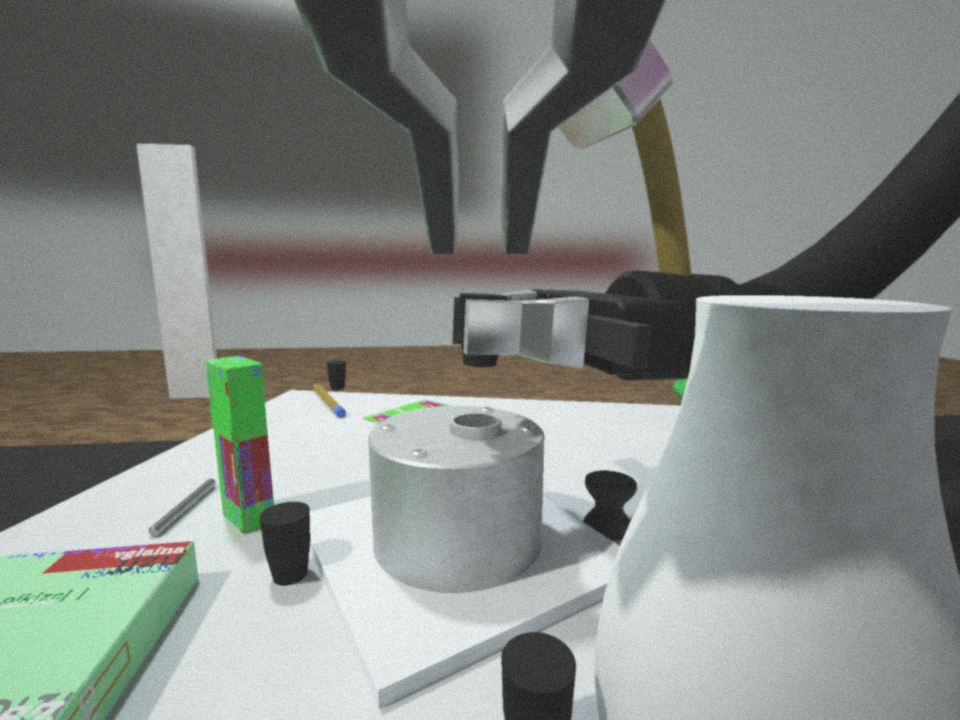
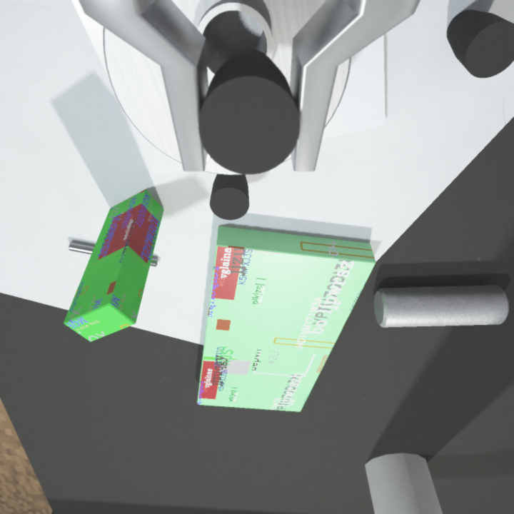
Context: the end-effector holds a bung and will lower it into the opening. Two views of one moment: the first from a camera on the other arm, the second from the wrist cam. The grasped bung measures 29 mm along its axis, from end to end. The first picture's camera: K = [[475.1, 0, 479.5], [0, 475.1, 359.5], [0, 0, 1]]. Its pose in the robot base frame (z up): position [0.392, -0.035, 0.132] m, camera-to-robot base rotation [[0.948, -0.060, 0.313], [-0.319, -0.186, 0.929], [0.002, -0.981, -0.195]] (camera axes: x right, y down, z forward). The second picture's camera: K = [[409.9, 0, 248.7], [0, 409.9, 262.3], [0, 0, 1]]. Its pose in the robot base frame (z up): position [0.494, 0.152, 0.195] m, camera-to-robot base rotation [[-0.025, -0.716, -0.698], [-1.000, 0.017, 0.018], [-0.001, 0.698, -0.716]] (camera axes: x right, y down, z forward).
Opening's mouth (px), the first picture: (475, 420)
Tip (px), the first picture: (479, 364)
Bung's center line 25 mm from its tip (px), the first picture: (482, 305)
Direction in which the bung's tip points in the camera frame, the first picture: [-0.05, 0.98, 0.18]
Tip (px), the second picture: (249, 79)
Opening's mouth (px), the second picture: (234, 48)
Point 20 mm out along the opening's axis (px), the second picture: (231, 72)
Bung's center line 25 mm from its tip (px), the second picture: (249, 120)
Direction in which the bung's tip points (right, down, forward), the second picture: [0.00, -0.66, 0.75]
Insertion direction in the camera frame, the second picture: [0.00, -0.70, 0.72]
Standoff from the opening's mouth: 26.4 mm
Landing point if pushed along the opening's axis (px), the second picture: (249, 45)
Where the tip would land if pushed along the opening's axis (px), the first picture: (479, 423)
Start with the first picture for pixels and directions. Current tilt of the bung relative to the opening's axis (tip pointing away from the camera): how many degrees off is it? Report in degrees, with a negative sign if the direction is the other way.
-0.7
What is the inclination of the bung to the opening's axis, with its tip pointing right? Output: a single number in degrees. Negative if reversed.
-2.6
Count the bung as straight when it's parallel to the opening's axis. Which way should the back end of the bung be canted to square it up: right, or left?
It should be canted left.
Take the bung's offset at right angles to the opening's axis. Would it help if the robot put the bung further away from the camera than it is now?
Yes
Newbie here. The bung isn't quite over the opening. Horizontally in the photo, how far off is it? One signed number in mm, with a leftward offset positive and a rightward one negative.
-1.9 mm
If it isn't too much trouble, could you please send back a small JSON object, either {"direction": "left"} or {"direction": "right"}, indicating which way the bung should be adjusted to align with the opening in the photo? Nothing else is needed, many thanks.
{"direction": "left"}
